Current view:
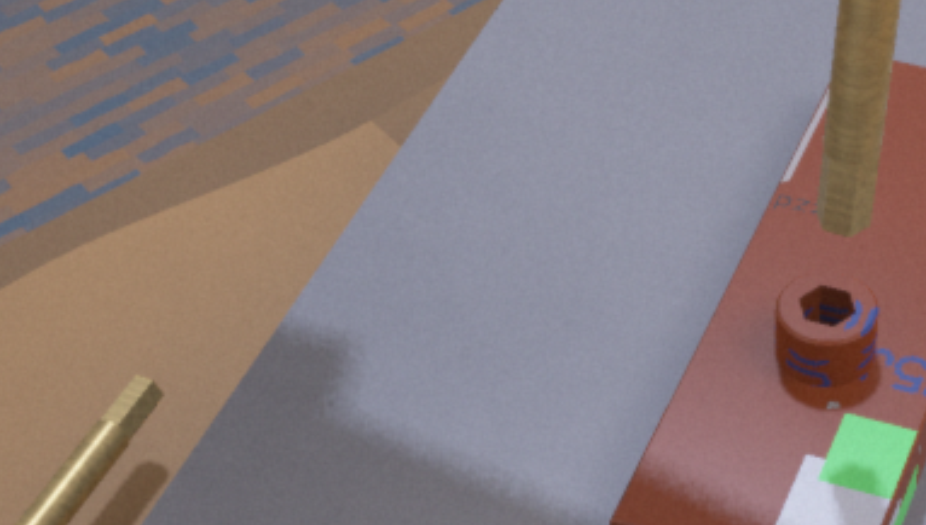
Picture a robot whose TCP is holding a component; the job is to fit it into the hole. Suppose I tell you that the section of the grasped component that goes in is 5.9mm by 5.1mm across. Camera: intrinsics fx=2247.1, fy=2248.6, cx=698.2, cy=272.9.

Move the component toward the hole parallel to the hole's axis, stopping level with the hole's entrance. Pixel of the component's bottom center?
(837, 342)
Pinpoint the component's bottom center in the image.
(842, 221)
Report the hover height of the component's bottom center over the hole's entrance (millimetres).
18.1 mm
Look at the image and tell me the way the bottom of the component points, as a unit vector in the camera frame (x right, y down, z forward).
[-0.05, 0.72, 0.69]
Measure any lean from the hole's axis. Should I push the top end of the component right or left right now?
Left
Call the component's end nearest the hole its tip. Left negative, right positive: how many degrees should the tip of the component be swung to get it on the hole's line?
3.4°
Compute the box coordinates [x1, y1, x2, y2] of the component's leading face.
[816, 203, 869, 239]
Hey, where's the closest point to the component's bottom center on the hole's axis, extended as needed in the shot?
(831, 184)
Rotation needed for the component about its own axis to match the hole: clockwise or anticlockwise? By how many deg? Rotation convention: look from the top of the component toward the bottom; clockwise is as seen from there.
0.0°
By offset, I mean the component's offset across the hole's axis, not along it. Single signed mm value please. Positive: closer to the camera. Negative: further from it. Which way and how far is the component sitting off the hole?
5.6
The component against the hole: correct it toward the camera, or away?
away
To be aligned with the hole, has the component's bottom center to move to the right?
No
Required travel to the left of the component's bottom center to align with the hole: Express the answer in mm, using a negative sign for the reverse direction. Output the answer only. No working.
+1.3
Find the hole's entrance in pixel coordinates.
(827, 305)
